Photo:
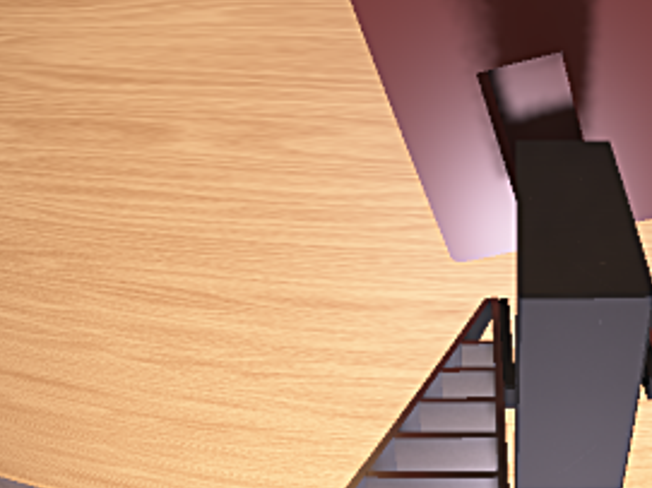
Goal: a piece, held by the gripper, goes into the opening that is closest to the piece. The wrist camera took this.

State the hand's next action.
Tilt the piece's back end 9 degrees away from the camera, pivoting on its leading end. Twist it 14 degrees counterclockwise, as seen from its back end. Move the piece 1 mm left and 10 mm towards the camera. Then slide it straight in.
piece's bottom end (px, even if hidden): [559, 233]
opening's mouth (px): [542, 146]
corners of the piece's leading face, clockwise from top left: [519, 142], [606, 142], [594, 312], [518, 312]
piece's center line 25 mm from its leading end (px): [565, 291]
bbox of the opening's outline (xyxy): [475, 51, 599, 227]
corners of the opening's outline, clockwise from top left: [475, 73], [563, 51], [599, 209], [523, 227]
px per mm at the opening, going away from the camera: 3.0
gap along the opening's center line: 26 mm
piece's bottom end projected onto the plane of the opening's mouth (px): [550, 176]
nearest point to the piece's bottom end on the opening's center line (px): [551, 202]
